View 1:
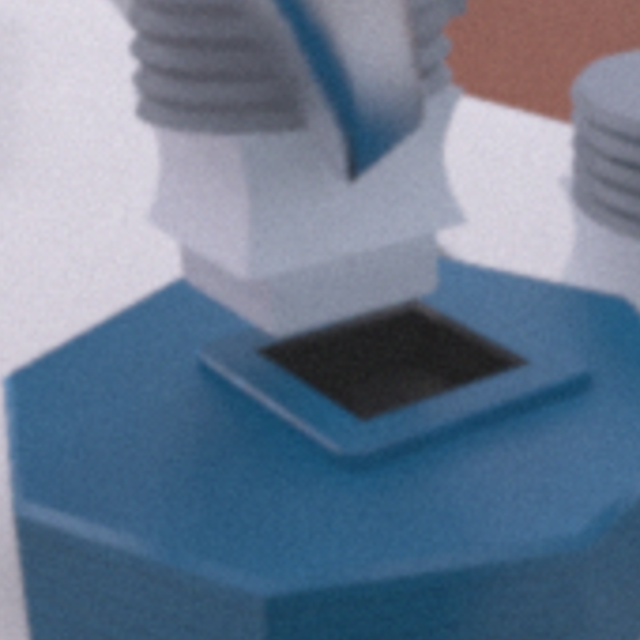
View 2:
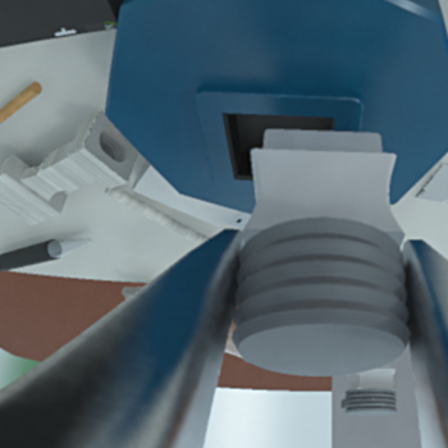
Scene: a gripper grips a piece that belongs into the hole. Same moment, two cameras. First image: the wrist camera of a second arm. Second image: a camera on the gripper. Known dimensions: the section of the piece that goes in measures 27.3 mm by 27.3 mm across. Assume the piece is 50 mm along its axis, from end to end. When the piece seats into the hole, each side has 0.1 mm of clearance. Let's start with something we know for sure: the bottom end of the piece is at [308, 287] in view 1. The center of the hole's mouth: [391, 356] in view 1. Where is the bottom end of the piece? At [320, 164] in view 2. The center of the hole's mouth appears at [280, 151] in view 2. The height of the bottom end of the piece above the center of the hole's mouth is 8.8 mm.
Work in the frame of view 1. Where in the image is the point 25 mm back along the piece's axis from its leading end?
[298, 124]
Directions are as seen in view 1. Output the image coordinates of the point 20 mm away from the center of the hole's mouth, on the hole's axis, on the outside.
[385, 228]
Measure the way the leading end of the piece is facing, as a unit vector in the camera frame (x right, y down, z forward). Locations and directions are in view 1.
[0.04, 0.92, 0.38]
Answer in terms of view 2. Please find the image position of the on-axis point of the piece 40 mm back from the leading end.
[320, 312]
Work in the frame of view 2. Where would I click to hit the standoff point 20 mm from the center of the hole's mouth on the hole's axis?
[273, 211]
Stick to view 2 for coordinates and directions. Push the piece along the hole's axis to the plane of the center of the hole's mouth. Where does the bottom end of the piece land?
[321, 138]
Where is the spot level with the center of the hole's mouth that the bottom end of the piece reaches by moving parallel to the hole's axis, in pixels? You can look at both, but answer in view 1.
[312, 341]
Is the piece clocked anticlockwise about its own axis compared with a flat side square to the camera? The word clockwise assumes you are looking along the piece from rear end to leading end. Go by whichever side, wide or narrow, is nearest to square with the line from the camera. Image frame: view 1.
Yes
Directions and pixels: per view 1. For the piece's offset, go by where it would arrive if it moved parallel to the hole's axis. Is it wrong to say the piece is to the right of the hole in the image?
Yes
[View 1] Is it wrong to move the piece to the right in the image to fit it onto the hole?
No
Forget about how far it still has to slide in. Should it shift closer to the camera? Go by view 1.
Yes
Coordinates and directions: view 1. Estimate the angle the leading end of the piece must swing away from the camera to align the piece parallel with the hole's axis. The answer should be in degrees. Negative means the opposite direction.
+2
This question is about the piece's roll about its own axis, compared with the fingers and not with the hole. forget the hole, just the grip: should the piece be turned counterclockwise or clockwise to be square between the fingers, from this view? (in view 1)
counterclockwise
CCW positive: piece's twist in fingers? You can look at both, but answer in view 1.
-2°
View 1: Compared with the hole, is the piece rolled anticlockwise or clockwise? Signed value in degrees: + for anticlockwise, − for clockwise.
-2
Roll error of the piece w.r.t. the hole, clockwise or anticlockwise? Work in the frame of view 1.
Clockwise
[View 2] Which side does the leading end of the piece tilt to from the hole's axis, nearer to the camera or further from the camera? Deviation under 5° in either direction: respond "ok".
ok
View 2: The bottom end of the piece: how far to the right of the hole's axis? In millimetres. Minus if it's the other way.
+11.0
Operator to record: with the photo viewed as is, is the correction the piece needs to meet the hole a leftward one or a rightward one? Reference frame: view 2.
Leftward
